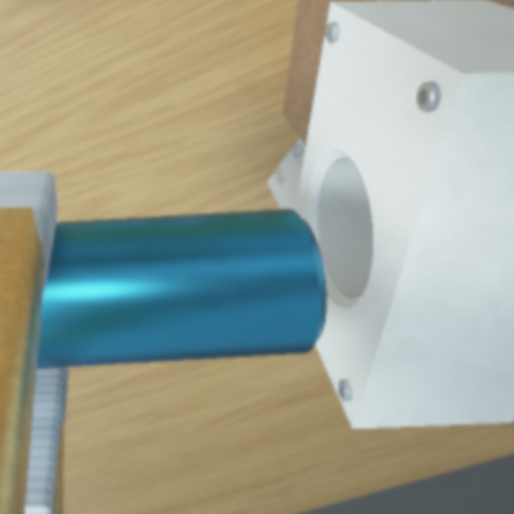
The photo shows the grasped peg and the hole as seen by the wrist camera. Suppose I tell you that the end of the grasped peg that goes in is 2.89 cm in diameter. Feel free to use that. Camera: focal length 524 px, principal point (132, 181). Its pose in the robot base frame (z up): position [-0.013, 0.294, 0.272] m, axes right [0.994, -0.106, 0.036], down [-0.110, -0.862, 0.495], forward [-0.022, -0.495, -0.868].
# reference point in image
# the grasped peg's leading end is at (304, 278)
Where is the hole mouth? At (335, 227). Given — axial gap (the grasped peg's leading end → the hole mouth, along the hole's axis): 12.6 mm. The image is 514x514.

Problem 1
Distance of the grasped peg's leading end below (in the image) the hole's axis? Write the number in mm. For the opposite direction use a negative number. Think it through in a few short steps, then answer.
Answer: Tip at (304, 278), hole at (335, 227)
Gap along the axis ≈ 12.6 mm
Pushed straight in, it lands at (365, 276)
Its miss has a component of 50.1 px toward the bottom of the picture
Scale that way ≈ 4.66 px/mm
Offset = 50.1 / 4.66 = 10.8 mm
=> +10.8
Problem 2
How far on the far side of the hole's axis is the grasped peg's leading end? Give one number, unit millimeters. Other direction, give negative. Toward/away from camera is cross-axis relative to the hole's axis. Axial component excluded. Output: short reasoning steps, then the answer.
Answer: Tip at (304, 278), hole at (335, 227)
Gap along the axis ≈ 12.6 mm
Pushed straight in, it lands at (365, 276)
Its miss has a component of 25.7 px to the near side
Scale that way ≈ 1.99 px/mm
Offset = 25.7 / 1.99 = 12.9 mm
=> -12.9
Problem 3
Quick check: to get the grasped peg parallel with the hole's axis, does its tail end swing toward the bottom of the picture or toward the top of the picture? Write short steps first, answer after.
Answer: Tip at (304, 278)
50 mm back along its center line: (58, 292)
If it were straight, that would be at (56, 286)
The difference has a component of 6.7 px toward the bottom of the picture
At about 5.06 px/mm, that's 6.7 / 5.06 = 1.3 mm
Its tail end leans asin(1.3 / 50) = 1° that way, so its tip points toward the top of the picture
=> up
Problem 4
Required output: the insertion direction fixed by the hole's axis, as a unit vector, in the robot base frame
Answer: [1.00, -0.10, 0.00]
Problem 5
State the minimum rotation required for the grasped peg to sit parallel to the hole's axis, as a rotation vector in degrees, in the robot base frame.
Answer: [0, 0, -2]
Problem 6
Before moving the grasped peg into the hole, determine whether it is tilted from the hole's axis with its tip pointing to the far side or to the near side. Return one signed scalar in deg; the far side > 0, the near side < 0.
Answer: -2
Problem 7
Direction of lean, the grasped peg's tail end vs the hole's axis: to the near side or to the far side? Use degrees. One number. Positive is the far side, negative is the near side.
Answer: +2
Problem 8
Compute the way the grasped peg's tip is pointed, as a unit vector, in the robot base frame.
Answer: [1.00, -0.06, 0.01]
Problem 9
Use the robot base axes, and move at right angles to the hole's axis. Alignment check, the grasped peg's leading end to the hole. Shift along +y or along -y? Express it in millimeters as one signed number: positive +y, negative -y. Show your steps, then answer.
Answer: Move toward the bottom of the picture ≈ -10.7 mm, along [-0.08, -0.79, 0.61]
Move to the far side ≈ 12.9 mm, along [-0.06, -0.61, -0.79]
y: -10.7 × -0.79 + 12.9 × -0.61 = 0.6 mm
=> +0.6
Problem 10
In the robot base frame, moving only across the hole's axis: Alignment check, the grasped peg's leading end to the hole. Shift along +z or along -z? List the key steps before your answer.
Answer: Move toward the bottom of the picture ≈ -10.7 mm, along [-0.08, -0.79, 0.61]
Move to the far side ≈ 12.9 mm, along [-0.06, -0.61, -0.79]
z: -10.7 × 0.61 + 12.9 × -0.79 = -16.7 mm
=> -z
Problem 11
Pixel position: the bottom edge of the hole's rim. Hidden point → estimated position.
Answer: (341, 298)
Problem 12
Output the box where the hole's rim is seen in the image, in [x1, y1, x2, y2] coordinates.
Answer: [309, 157, 368, 298]
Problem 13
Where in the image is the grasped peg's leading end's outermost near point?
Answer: (326, 281)
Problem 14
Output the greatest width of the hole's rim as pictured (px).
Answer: 141
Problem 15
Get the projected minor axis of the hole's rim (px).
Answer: 58
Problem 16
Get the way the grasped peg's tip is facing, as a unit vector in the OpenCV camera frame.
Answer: [1.00, -0.06, 0.00]
